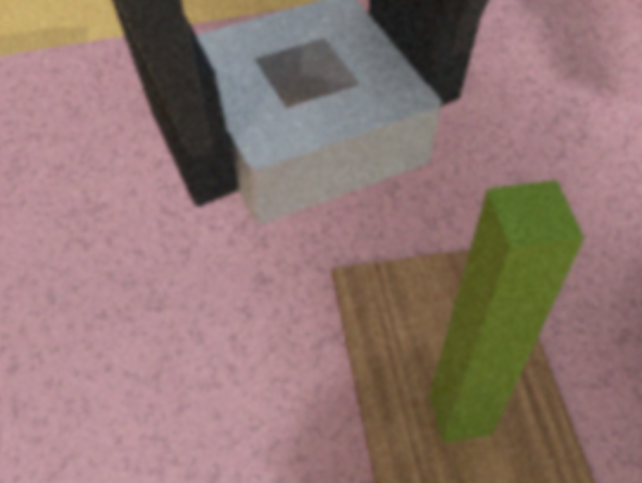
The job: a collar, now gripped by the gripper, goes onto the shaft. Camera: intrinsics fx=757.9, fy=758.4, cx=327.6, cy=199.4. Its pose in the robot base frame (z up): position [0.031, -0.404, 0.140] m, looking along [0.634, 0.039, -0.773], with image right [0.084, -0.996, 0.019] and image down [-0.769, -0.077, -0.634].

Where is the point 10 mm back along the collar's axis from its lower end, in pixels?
[306, 74]
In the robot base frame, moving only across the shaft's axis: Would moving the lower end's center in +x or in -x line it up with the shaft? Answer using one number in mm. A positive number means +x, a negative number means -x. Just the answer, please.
-11.2
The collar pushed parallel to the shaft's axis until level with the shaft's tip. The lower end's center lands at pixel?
[306, 132]
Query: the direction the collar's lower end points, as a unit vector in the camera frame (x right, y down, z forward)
[-0.02, 0.63, 0.77]
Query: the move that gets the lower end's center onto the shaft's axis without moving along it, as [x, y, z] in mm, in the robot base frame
[-11.2, -30.6, 0.0]
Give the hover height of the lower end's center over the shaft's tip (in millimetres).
0.5 mm
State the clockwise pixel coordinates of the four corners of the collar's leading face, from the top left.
[187, 99], [346, 50], [433, 162], [257, 228]
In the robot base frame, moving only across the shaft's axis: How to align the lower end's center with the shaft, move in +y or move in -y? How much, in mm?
-y, 30.6 mm
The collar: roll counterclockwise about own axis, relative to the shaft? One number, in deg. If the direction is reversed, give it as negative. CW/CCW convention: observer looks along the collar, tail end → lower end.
17
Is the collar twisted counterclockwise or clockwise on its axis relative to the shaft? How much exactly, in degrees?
Counterclockwise, 17 degrees
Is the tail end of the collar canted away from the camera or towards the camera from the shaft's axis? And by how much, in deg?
0 degrees
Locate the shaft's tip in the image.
[534, 212]
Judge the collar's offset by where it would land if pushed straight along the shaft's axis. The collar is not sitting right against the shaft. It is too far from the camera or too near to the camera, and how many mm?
Too far from the camera, by 7.8 mm.
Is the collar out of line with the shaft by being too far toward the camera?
No
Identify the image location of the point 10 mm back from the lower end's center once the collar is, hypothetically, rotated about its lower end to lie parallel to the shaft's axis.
[306, 74]
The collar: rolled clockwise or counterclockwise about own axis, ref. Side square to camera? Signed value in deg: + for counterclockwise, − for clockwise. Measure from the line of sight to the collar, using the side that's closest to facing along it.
25
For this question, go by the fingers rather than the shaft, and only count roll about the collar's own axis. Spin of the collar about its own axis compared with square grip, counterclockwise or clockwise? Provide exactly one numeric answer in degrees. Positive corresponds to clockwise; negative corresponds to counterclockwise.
0
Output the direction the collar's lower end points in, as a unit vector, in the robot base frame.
[0.00, 0.00, -1.00]
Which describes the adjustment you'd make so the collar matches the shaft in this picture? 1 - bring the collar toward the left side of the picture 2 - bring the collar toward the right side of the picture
2
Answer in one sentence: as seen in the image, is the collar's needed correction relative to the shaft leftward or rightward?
Its needed correction is rightward.
